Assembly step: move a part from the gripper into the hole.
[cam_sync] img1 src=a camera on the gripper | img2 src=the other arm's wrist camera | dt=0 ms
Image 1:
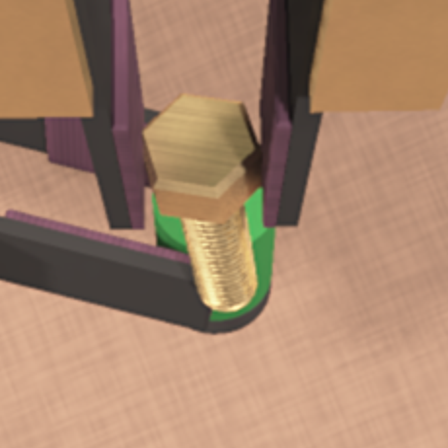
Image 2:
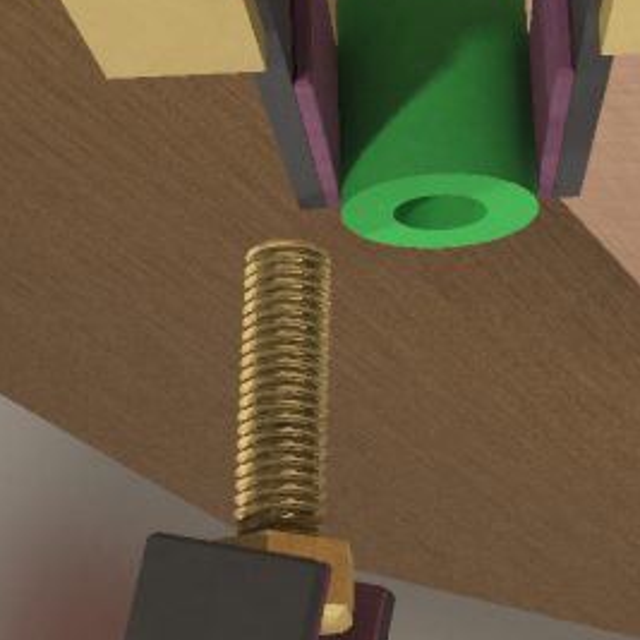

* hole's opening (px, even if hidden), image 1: (215, 197)
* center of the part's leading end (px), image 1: (227, 286)
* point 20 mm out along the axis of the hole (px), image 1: (214, 129)
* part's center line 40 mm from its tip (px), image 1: (200, 152)
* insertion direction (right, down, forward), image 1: [0.00, 0.39, 0.92]
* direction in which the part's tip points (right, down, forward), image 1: [0.10, 0.37, 0.92]
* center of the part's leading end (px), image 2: (288, 256)
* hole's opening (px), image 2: (440, 213)
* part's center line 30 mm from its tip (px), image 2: (279, 508)
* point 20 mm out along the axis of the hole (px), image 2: (447, 386)
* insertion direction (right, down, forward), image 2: [-0.04, -0.97, 0.24]
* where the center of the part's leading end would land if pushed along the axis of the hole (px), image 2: (288, 240)
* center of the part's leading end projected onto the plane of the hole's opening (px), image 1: (227, 291)
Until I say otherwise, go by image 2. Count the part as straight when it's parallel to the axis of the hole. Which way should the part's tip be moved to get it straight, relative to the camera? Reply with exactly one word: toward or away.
toward
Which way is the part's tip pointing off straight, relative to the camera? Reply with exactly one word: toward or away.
away
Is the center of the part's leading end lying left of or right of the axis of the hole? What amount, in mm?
left, 17 mm
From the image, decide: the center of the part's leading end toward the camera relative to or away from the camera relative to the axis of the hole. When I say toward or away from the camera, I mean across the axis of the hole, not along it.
away
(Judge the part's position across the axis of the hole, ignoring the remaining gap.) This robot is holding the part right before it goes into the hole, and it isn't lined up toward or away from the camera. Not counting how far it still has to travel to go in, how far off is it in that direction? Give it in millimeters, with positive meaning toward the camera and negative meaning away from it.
-7 mm
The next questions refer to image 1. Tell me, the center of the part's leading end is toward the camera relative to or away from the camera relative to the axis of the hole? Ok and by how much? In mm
toward, 19 mm
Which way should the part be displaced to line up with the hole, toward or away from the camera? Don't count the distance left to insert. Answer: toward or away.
away
